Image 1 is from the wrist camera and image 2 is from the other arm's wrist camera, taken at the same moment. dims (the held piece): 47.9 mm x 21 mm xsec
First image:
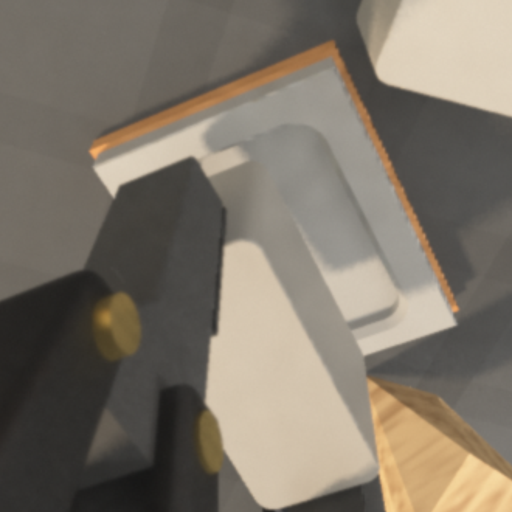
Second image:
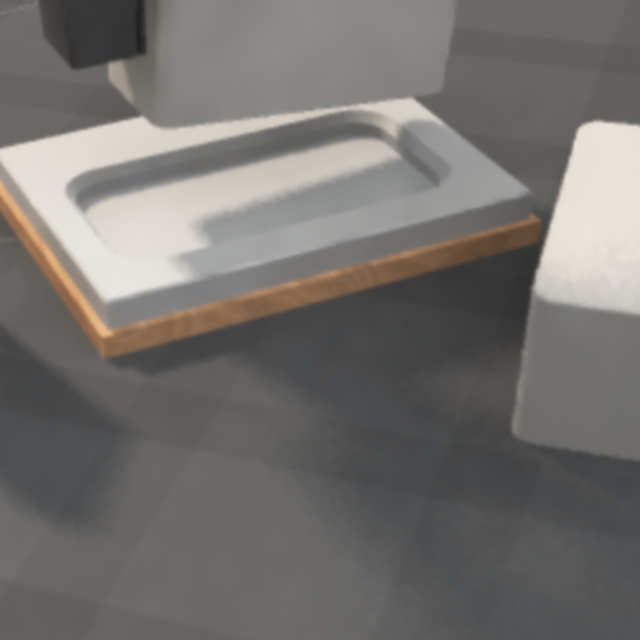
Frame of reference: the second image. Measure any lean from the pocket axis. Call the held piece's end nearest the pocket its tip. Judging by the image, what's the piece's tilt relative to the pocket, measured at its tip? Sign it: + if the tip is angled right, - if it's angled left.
-5°

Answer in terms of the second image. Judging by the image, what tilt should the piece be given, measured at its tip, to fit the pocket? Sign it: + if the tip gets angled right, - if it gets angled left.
5°
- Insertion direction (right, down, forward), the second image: [0.05, 0.74, 0.67]
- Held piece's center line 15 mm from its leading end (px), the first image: [260, 350]
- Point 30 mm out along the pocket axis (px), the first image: [312, 389]

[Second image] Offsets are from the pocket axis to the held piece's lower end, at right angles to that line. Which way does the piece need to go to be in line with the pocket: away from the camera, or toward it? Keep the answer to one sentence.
It needs to go toward the camera.

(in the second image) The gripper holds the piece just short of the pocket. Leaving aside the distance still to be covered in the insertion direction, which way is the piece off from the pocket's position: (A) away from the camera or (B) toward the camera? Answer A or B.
A
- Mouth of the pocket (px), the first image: [301, 248]
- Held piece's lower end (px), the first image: [264, 283]
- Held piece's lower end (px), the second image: [275, 84]
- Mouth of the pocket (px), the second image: [257, 179]
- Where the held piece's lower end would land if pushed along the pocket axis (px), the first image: [263, 237]

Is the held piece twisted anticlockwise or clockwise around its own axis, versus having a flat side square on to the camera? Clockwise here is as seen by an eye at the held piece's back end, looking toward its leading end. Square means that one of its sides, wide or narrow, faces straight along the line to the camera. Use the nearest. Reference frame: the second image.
Anticlockwise
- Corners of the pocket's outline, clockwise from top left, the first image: [182, 171], [308, 121], [408, 317], [295, 355]
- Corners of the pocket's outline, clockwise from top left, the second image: [64, 180], [370, 108], [454, 178], [127, 260]

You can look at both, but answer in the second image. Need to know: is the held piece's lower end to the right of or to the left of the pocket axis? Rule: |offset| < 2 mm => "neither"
Right
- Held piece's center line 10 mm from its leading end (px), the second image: [282, 17]

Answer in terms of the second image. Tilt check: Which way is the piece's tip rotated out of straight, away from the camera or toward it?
The tip is rotated 2° toward the camera.

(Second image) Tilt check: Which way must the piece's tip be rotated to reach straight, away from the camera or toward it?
The tip must be rotated 2° away from the camera.
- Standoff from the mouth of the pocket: 12 mm
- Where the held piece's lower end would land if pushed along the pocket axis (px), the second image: [274, 155]
